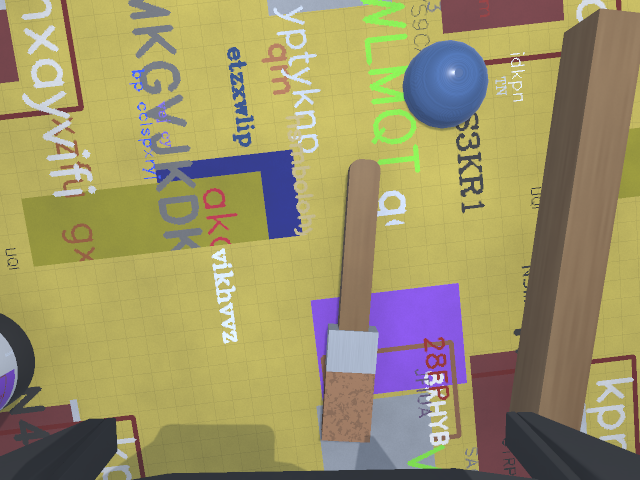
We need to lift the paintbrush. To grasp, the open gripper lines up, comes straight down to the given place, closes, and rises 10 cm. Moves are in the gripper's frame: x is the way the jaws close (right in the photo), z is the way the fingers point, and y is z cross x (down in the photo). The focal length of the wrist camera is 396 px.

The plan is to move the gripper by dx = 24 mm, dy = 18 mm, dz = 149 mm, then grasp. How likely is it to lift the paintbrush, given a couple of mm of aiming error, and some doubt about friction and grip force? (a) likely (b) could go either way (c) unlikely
a

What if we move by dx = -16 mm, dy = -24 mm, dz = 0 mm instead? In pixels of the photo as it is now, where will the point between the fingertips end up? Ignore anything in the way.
(247, 335)

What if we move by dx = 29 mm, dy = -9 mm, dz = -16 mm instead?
(452, 432)
